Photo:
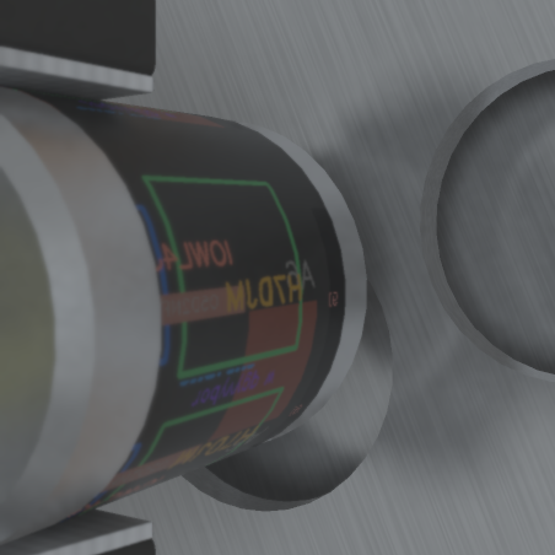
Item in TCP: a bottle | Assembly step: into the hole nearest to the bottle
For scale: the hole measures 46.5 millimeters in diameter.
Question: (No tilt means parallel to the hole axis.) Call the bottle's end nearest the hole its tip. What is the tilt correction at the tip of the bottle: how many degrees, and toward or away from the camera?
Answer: 3° away from the camera
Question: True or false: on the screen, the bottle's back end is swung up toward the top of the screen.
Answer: False
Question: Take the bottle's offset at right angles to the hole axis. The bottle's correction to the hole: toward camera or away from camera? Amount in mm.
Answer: Away from camera, 6 mm.
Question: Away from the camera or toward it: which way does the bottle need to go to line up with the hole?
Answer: away
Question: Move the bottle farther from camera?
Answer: Yes
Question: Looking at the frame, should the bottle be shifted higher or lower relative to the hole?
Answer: Lower
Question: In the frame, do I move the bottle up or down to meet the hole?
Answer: down
